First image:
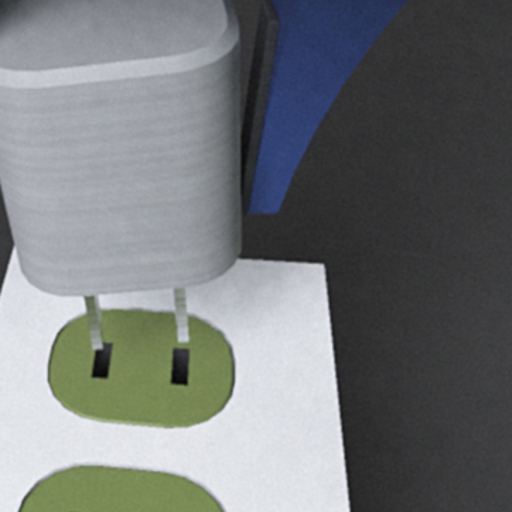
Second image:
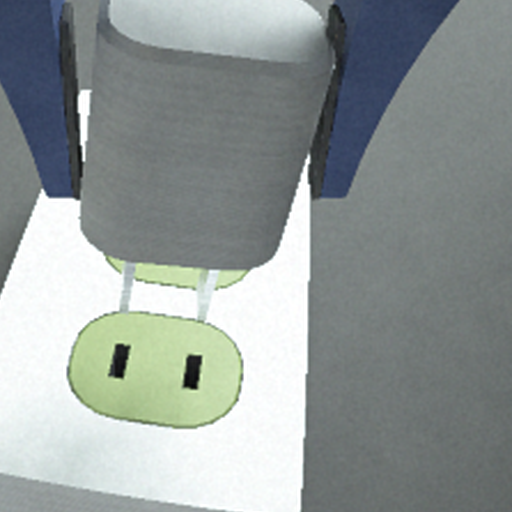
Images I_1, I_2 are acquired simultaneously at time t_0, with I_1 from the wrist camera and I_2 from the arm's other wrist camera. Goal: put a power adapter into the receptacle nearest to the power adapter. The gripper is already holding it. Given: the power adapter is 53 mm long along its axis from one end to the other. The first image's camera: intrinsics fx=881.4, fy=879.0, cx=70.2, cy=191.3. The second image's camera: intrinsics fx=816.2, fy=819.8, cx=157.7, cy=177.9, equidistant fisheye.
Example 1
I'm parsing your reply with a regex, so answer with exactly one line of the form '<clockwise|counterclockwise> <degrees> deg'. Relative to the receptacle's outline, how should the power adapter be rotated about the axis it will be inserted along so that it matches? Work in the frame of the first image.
clockwise 8 deg
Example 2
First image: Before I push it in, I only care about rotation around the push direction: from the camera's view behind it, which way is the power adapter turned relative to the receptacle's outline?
Counterclockwise
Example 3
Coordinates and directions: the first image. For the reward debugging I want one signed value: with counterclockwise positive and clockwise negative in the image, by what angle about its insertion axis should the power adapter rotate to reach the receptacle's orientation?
-8°
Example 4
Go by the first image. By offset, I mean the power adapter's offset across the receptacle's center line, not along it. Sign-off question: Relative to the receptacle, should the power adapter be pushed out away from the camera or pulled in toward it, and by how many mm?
Out away from the camera, 3.7 mm
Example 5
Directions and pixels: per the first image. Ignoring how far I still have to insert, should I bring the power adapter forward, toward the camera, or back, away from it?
I should bring it back.
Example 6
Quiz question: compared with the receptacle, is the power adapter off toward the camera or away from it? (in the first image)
Toward it
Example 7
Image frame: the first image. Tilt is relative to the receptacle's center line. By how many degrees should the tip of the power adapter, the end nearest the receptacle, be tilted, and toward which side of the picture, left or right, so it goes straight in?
4° to the left
